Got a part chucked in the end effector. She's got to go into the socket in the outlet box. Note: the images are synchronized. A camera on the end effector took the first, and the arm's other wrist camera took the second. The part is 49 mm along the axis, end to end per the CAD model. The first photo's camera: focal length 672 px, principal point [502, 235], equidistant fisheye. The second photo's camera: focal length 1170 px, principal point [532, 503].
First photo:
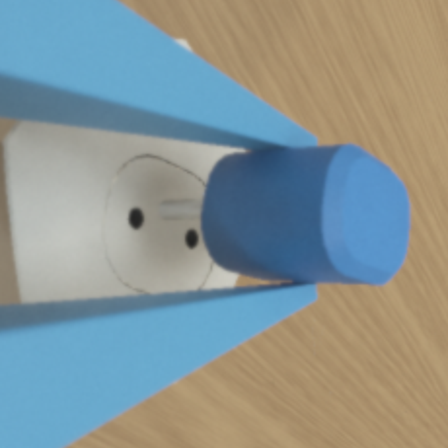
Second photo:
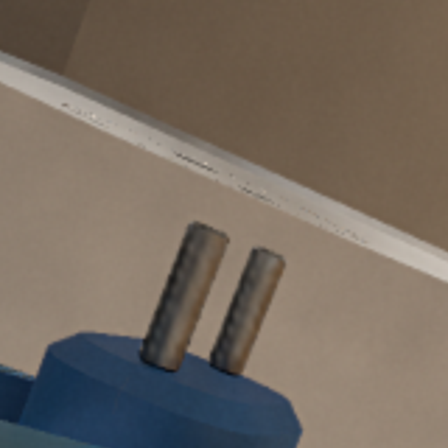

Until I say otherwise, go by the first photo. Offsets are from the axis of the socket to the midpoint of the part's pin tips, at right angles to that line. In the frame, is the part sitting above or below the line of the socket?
Above
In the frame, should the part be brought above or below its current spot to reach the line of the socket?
Below
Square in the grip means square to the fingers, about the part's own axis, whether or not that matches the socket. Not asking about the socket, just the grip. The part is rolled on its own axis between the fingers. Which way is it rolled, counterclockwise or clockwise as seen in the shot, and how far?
Clockwise, 12°
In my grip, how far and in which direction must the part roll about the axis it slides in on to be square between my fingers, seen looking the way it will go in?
12° counterclockwise
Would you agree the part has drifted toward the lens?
No
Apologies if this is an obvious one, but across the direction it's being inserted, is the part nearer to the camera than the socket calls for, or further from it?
further
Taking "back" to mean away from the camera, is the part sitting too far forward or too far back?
too far back
